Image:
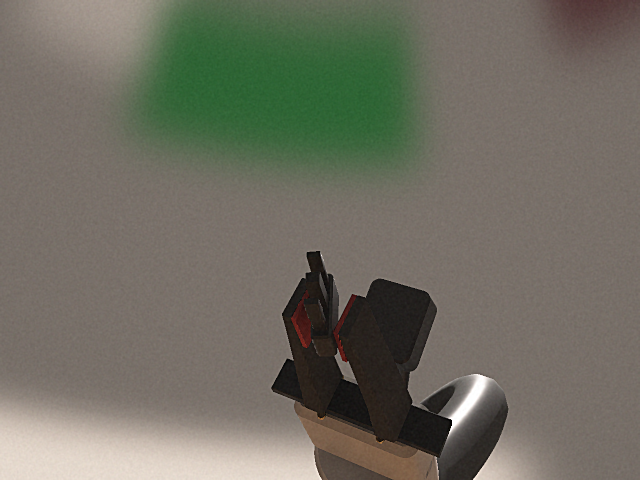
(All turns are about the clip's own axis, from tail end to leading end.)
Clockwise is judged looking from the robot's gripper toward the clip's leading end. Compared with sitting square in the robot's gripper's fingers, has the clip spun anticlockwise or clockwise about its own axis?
clockwise
